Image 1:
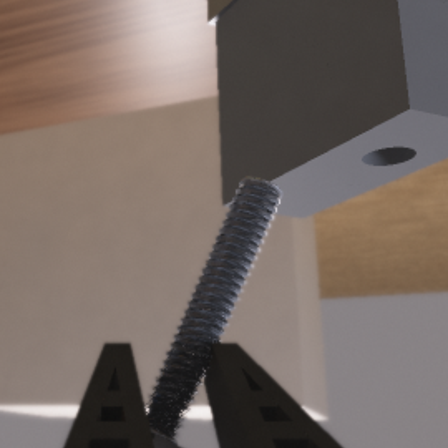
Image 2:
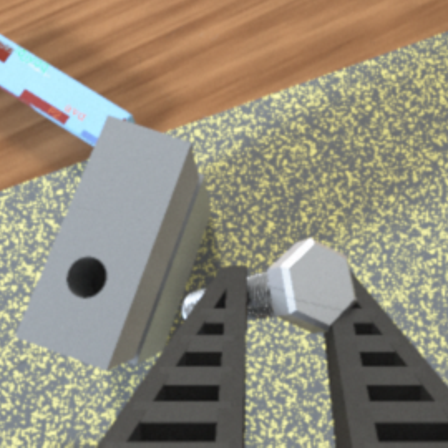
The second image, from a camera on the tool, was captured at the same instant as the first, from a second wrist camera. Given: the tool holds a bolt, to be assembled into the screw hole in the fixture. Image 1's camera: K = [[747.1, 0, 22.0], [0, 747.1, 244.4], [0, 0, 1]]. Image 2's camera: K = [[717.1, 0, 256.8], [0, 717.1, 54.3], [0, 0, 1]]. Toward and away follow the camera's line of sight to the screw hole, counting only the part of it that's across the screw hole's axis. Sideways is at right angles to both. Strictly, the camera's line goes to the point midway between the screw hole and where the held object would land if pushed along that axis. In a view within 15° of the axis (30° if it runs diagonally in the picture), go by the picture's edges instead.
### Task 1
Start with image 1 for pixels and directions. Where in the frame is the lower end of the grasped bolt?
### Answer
(262, 186)
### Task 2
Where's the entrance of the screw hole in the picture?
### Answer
(388, 156)
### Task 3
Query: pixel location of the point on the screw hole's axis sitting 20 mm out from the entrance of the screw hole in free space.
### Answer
(399, 258)
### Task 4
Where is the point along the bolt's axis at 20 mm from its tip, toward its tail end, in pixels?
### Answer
(219, 286)
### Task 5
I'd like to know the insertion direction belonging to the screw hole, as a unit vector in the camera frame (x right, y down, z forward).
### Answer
[0.04, -0.96, 0.27]
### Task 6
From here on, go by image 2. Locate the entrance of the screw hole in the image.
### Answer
(86, 277)
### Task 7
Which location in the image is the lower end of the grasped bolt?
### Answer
(198, 309)
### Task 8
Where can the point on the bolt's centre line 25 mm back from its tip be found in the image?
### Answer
(246, 299)
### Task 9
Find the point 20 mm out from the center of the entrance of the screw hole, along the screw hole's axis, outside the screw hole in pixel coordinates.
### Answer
(68, 272)
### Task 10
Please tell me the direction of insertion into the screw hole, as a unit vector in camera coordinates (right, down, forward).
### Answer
[-0.04, 0.34, 0.94]
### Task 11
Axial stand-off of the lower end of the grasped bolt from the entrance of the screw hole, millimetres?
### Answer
9.6 mm
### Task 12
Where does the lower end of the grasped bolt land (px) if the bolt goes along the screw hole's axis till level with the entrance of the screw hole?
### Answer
(200, 310)
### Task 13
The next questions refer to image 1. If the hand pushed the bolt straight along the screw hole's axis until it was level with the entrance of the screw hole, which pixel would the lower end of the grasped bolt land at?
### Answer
(259, 136)
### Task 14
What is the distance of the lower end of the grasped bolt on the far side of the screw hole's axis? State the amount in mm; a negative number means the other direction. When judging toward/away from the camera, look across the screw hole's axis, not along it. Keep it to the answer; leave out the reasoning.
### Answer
-17.1
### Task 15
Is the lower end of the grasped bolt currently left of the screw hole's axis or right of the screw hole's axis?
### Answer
Left
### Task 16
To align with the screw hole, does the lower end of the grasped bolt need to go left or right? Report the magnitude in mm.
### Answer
21.8 mm right
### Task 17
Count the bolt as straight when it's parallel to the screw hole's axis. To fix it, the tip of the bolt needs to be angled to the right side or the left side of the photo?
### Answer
It needs to be angled to the left side.
